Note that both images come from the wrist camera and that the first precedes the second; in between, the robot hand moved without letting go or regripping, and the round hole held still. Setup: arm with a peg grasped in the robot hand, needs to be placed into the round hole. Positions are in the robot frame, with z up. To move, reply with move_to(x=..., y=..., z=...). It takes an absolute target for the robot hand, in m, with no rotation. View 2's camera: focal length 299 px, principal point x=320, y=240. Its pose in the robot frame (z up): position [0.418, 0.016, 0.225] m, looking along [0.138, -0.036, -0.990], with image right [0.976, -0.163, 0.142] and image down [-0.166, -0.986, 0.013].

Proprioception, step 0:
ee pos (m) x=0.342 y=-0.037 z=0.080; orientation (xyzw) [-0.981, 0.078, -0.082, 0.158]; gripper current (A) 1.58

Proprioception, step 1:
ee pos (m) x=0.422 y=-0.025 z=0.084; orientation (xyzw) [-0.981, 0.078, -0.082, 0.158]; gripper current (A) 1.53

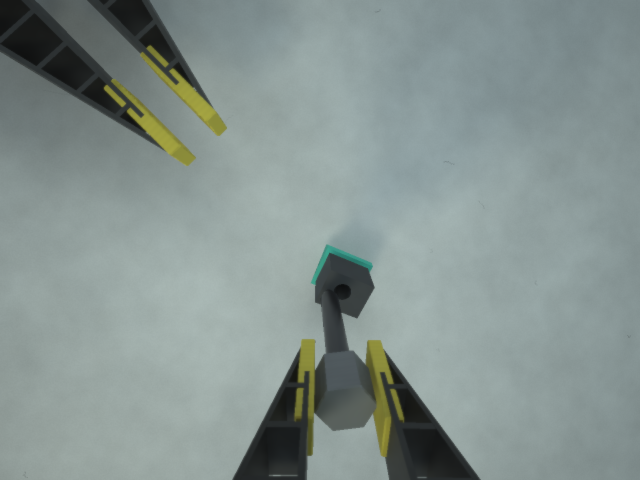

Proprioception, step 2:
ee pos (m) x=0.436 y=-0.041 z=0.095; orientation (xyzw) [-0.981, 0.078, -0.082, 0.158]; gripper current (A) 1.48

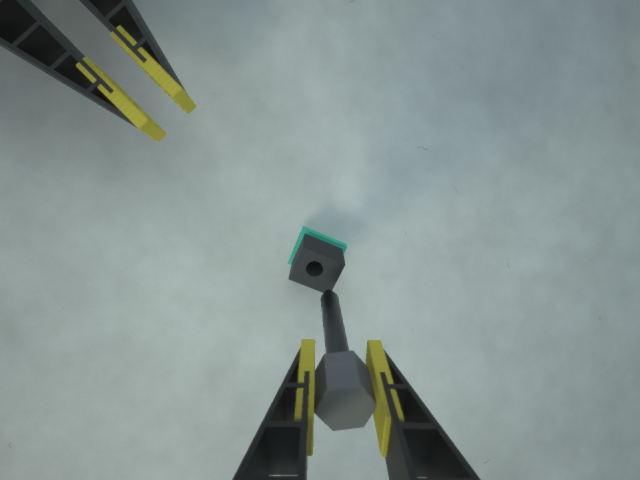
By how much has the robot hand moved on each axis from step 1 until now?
x=0.014 y=-0.016 z=0.011
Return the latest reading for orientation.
[-0.981, 0.078, -0.082, 0.158]
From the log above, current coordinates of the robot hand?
x=0.436 y=-0.041 z=0.095
